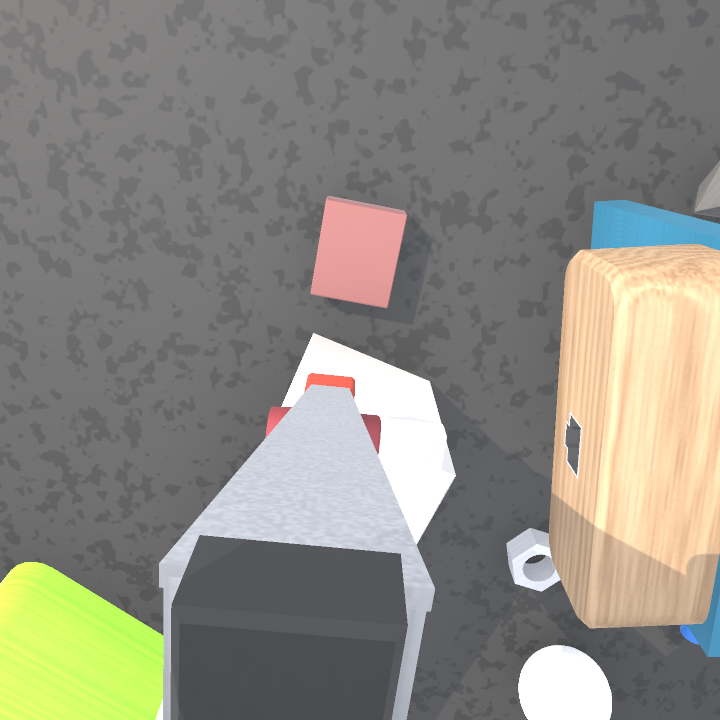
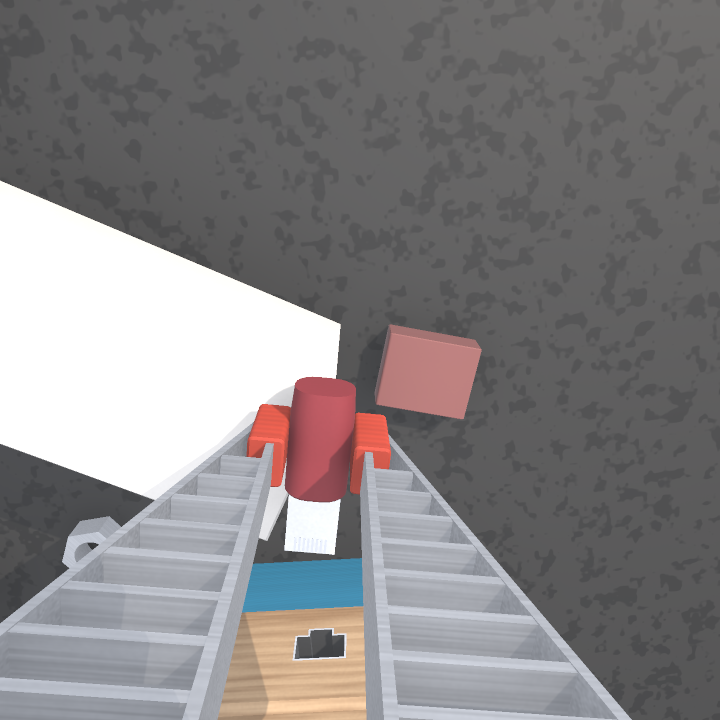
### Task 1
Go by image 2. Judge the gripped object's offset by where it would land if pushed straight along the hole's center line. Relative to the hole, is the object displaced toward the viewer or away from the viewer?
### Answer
Toward the viewer

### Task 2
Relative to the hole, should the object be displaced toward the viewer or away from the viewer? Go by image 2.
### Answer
Away from the viewer

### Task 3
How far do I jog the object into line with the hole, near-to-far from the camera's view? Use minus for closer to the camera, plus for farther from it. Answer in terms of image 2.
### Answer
+1 mm

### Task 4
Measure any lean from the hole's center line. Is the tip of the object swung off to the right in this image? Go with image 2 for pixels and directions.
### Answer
No.
